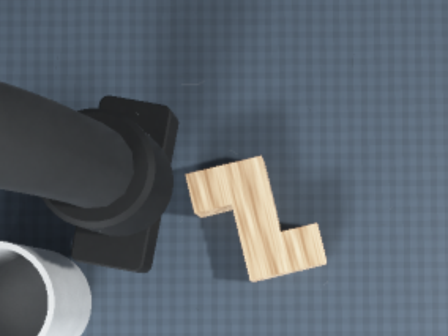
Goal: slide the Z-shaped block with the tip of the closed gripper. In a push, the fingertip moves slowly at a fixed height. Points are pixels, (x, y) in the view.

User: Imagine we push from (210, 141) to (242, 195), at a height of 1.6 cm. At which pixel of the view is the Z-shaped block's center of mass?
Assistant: (257, 220)

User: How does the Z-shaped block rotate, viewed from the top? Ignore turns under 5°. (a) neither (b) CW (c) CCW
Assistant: a
